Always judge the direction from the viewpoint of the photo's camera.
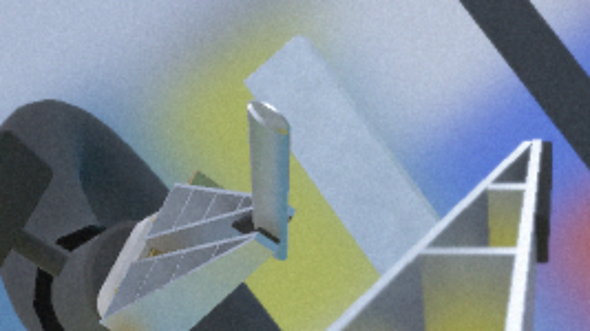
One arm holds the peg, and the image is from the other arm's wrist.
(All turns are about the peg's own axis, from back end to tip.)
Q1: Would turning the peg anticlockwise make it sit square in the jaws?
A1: Yes
